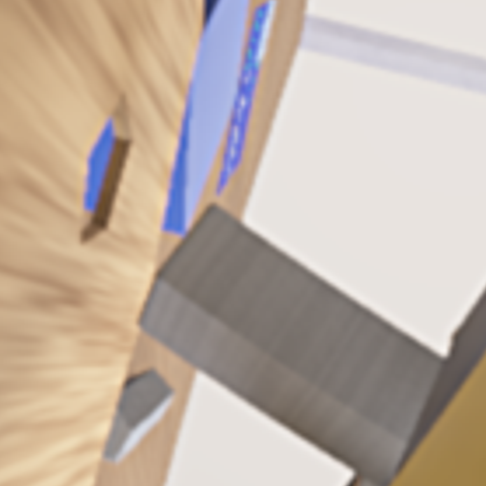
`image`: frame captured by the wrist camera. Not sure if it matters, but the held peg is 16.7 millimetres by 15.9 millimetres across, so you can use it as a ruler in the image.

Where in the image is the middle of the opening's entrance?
x=107, y=172
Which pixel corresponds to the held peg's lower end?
x=178, y=259
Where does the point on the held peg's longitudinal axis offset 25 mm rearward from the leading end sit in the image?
x=369, y=389
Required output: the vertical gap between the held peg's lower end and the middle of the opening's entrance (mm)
9.9 mm
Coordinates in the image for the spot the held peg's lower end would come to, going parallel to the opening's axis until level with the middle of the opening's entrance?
x=93, y=236
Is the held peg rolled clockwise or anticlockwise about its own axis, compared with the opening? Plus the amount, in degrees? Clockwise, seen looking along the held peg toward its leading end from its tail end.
Anticlockwise, 18.3°
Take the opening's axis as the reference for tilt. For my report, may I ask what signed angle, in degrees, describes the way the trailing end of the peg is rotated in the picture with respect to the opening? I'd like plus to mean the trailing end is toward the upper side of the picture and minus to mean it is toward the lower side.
-20.7°
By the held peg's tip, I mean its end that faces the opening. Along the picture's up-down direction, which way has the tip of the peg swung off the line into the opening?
Upward
